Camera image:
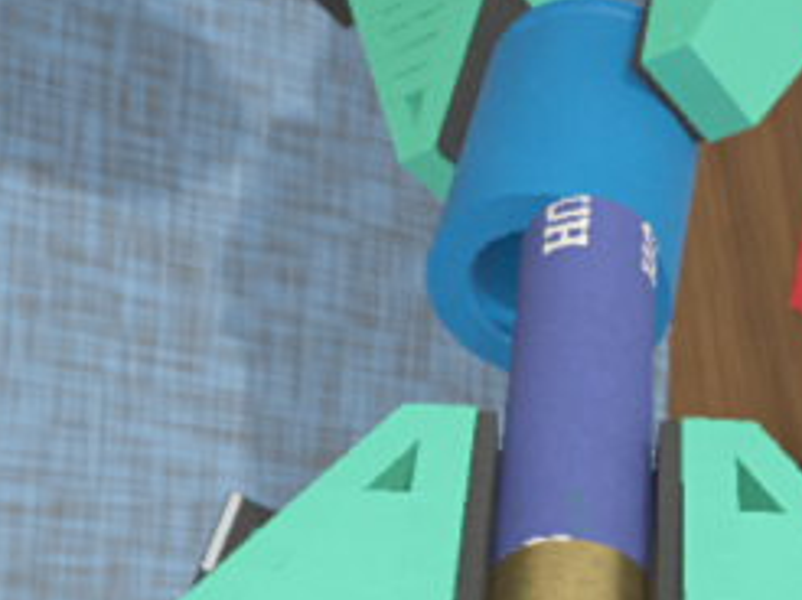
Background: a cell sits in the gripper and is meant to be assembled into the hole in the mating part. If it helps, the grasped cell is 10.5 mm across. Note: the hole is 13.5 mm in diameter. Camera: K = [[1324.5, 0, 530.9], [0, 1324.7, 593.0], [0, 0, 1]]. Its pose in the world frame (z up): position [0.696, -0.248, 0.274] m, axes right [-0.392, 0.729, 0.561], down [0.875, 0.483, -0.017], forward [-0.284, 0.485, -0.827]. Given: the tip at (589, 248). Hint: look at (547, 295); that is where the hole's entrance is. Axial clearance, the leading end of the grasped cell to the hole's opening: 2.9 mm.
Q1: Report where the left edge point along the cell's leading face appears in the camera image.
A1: (525, 237)
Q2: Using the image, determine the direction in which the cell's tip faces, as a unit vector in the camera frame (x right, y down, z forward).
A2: [0.06, -0.82, 0.56]
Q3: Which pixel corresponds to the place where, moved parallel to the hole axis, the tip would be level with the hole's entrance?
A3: (594, 224)
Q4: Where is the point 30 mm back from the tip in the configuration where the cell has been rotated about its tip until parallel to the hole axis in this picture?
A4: (520, 554)
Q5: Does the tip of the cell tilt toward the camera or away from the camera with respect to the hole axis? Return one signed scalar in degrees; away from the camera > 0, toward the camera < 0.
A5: 1
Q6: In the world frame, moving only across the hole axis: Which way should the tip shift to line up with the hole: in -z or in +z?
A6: -z
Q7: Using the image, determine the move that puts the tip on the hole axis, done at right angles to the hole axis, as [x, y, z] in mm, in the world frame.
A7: [3.0, 2.8, -8.1]
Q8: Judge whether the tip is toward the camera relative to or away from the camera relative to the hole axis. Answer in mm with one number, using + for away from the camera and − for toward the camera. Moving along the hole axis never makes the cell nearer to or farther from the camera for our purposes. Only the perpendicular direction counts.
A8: -8.7
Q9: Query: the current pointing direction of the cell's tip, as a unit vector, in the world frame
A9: [-0.91, -0.08, -0.42]
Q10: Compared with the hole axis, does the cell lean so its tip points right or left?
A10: Left
